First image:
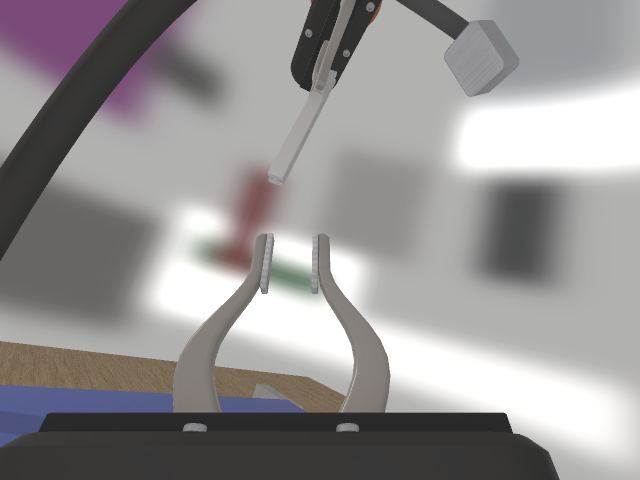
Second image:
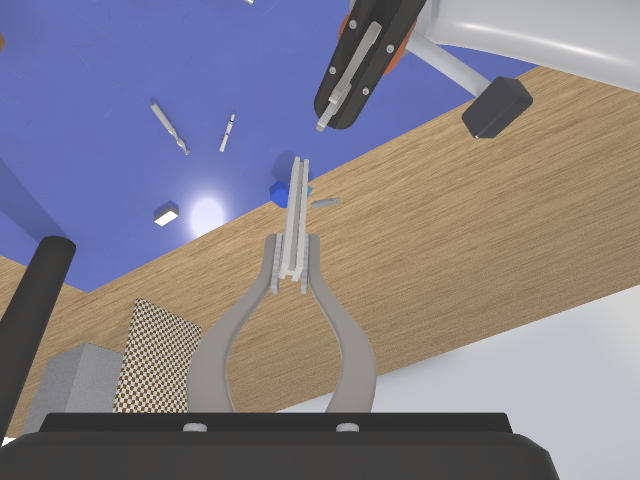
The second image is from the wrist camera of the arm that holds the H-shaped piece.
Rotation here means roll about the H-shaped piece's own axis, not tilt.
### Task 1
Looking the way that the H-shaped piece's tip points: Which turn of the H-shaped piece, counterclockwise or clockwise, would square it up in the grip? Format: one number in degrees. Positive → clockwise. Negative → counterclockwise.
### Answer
-17
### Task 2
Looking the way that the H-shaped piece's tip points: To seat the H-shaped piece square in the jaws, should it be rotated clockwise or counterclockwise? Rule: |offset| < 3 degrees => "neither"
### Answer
counterclockwise
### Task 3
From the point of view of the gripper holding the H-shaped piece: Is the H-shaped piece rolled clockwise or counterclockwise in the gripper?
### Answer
clockwise
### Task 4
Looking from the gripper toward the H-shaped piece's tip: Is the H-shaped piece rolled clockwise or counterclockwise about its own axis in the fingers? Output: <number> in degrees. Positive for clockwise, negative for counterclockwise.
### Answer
17
